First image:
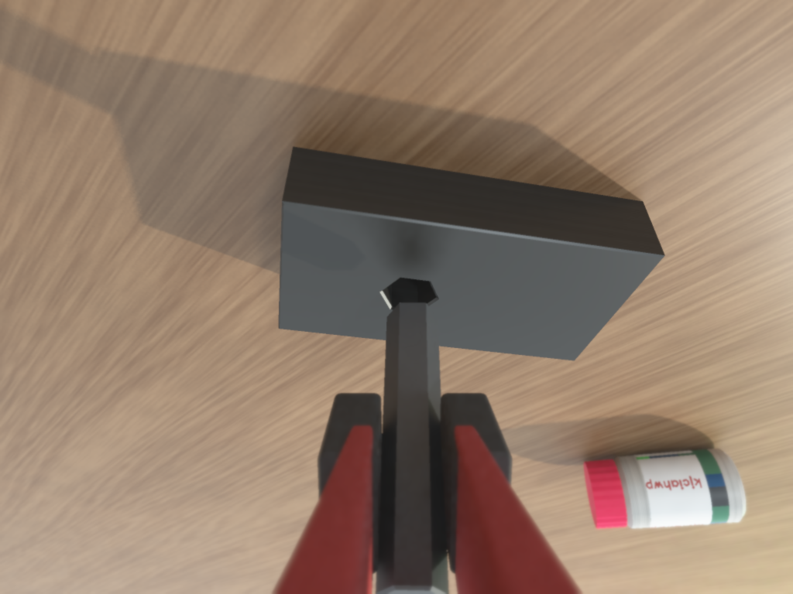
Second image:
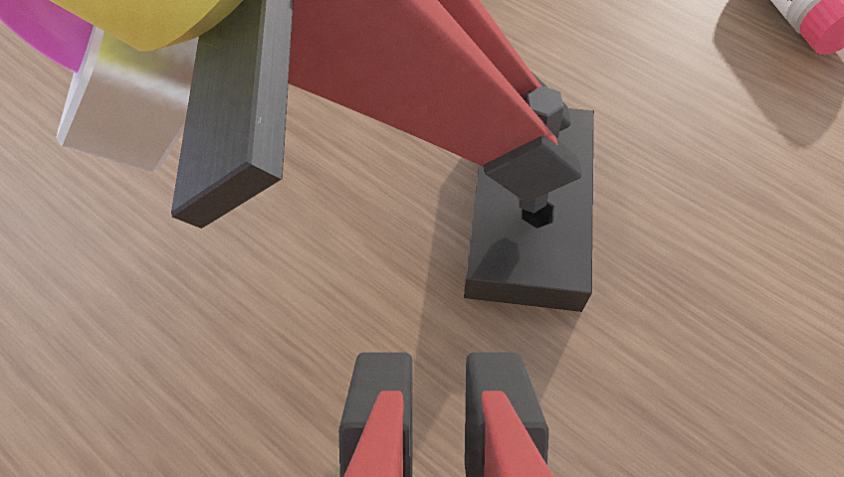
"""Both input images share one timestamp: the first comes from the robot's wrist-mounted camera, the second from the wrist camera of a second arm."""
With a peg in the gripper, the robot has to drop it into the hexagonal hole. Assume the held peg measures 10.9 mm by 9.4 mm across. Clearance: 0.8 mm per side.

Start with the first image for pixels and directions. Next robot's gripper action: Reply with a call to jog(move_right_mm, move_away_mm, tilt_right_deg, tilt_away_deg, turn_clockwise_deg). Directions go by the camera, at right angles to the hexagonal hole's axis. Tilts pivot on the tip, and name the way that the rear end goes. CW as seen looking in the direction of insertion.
jog(-0.5, 3.2, 1, 4, 11)
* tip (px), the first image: x=412, y=315
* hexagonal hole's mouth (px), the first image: x=409, y=295
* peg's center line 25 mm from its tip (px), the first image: x=412, y=420
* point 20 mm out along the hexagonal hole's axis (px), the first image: x=410, y=372
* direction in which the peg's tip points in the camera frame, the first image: [0.02, -0.75, 0.67]
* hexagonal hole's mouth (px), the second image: x=537, y=212
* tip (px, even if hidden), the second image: x=531, y=200
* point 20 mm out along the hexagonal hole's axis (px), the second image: x=546, y=181
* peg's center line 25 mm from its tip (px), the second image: x=537, y=159
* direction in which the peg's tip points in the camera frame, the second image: [0.08, 0.45, 0.89]
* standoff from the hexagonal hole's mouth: 7.9 mm
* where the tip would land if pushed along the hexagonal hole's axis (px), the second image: x=528, y=211
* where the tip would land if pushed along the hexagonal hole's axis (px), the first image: x=411, y=286
